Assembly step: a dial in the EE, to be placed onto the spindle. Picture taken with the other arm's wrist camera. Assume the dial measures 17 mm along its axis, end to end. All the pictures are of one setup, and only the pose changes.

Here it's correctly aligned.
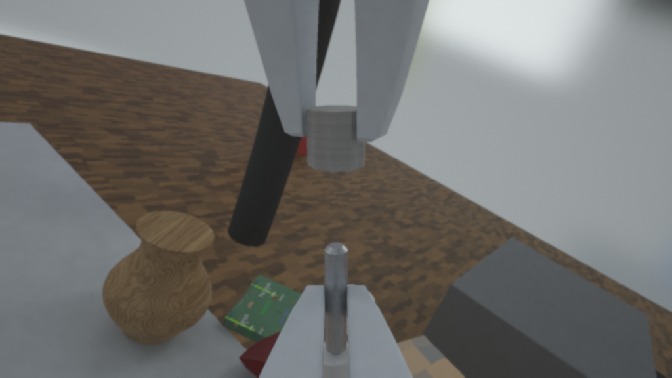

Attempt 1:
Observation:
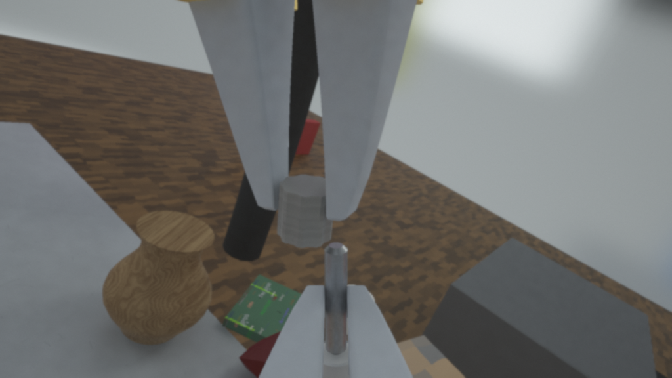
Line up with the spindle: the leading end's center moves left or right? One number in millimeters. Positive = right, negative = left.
10.0
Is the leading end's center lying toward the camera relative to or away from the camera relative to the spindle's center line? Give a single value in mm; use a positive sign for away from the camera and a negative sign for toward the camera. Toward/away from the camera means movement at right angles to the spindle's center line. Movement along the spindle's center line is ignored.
-0.5
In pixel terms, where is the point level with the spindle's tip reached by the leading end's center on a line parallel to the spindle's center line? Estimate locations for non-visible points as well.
(304, 246)
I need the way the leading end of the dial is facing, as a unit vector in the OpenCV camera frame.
[-0.10, 0.91, 0.39]
